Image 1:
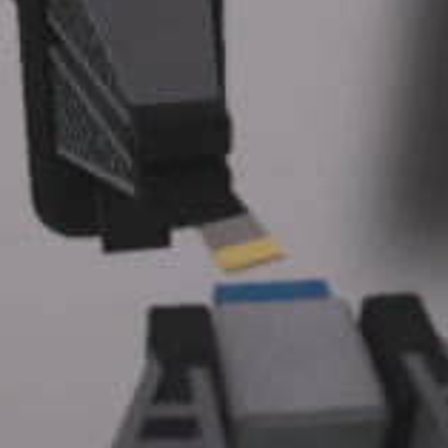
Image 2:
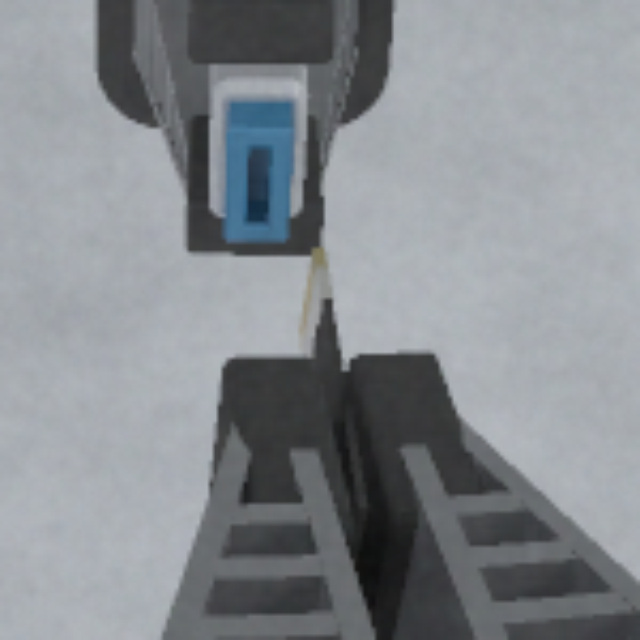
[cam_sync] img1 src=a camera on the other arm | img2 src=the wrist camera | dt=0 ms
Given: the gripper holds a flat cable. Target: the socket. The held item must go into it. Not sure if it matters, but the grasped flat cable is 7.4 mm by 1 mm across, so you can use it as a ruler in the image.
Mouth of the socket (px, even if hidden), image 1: (268, 301)
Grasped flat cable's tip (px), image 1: (254, 263)
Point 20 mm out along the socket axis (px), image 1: (241, 206)
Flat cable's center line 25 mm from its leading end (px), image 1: (185, 169)
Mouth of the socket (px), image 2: (258, 187)
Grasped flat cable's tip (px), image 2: (311, 289)
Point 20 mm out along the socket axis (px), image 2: (260, 330)
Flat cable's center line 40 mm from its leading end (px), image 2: (351, 552)
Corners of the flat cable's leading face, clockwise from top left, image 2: (312, 247), (324, 248), (311, 331), (299, 330)
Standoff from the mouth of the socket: 13.5 mm
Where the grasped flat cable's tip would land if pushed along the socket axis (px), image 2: (306, 196)
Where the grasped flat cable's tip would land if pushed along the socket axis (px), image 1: (273, 331)

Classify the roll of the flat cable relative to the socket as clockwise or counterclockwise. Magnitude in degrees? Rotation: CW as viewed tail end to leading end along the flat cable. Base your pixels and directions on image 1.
Clockwise, 6 deg

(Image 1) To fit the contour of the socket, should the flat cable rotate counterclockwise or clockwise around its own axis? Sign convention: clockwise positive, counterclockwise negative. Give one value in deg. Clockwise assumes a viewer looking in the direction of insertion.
-6

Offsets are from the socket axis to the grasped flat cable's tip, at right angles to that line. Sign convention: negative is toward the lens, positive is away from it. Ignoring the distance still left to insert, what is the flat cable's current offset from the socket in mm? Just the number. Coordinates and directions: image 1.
4.4

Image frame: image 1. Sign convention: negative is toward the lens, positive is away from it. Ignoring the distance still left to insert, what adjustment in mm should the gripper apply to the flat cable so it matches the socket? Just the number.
-4.4

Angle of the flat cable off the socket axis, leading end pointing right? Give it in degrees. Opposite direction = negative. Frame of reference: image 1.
13

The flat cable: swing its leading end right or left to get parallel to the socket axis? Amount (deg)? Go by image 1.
Left, 13 deg
